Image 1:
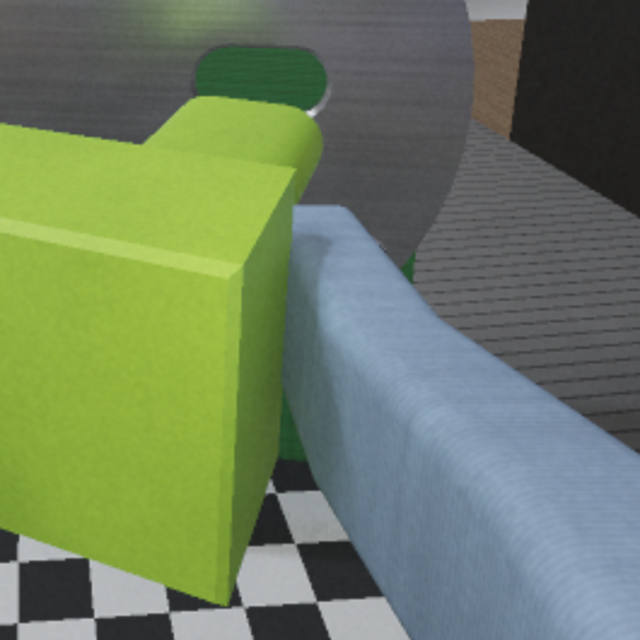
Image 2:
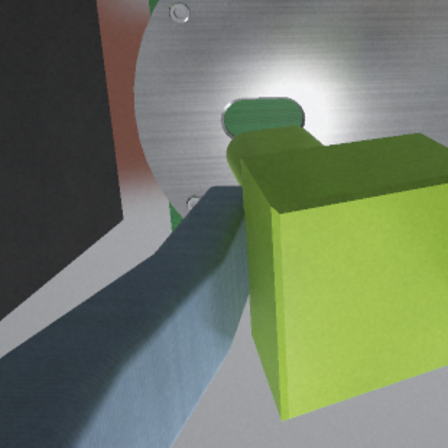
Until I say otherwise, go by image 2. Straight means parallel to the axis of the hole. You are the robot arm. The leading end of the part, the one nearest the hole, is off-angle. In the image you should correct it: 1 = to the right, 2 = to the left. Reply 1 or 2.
1

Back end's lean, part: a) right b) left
a

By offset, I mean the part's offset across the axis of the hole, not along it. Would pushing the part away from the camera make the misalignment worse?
No

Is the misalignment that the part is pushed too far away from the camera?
No

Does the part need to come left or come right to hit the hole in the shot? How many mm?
Left, 3 mm

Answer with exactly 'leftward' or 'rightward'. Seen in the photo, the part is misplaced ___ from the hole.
rightward

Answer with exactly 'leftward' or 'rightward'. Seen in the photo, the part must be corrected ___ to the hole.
leftward

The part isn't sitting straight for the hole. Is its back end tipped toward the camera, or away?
Toward

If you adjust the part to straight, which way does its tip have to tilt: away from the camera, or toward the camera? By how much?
Toward the camera, 4 degrees

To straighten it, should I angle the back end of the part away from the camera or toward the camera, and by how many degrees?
Away from the camera, 4 degrees
